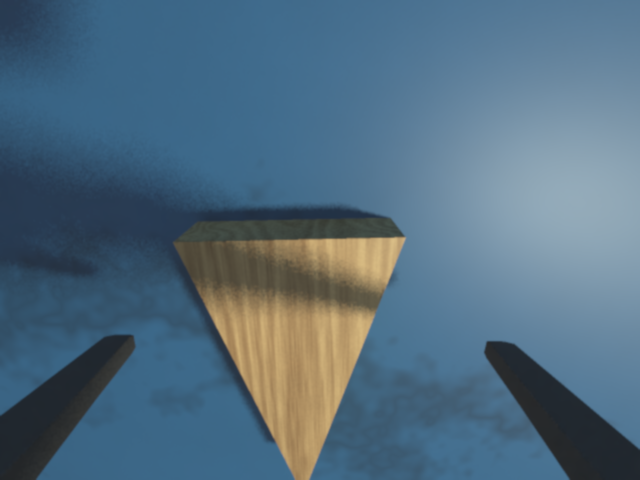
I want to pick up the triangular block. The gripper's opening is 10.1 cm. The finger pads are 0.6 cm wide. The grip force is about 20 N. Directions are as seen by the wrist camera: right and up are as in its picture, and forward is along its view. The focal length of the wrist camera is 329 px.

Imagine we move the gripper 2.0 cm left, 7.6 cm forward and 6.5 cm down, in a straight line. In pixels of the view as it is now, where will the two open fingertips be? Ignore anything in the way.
(179, 422) and (374, 424)

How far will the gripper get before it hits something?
About 6.7 cm
